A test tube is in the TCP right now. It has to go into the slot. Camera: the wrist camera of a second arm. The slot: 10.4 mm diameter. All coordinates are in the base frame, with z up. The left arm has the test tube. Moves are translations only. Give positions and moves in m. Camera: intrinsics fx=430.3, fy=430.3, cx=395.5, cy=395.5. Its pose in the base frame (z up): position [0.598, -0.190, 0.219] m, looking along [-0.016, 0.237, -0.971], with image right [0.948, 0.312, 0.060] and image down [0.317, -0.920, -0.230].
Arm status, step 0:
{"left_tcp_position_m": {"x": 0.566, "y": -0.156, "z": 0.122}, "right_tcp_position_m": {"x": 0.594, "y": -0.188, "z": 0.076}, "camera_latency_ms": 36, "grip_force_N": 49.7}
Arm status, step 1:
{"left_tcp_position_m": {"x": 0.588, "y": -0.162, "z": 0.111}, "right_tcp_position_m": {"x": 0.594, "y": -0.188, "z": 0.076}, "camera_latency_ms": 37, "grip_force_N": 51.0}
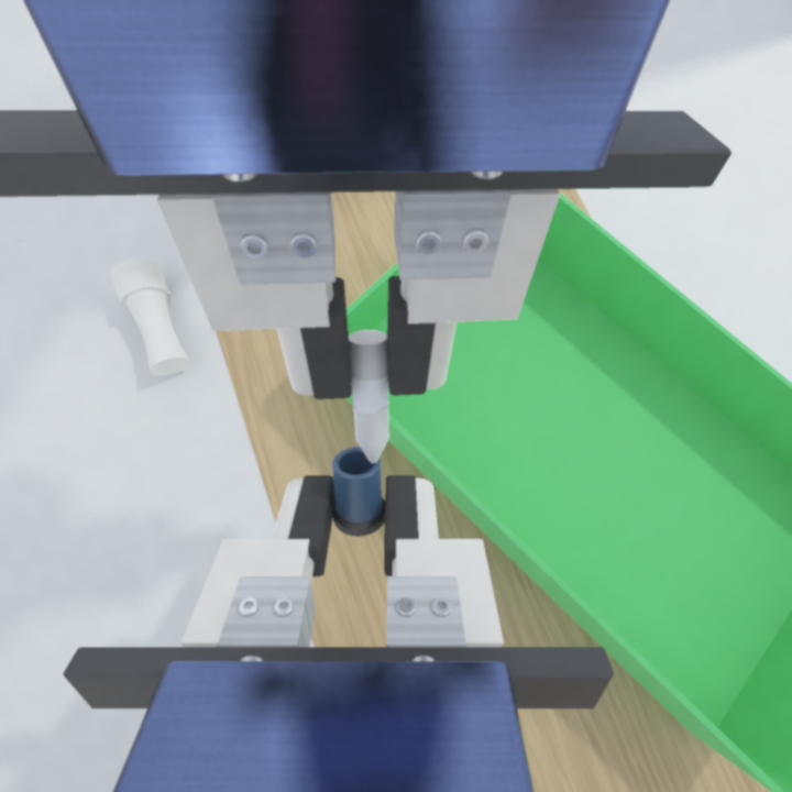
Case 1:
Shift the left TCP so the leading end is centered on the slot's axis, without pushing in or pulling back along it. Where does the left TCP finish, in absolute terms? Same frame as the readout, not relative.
{"x": 0.583, "y": -0.164, "z": 0.111}
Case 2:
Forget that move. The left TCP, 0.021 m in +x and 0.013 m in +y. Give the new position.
{"x": 0.609, "y": -0.149, "z": 0.111}
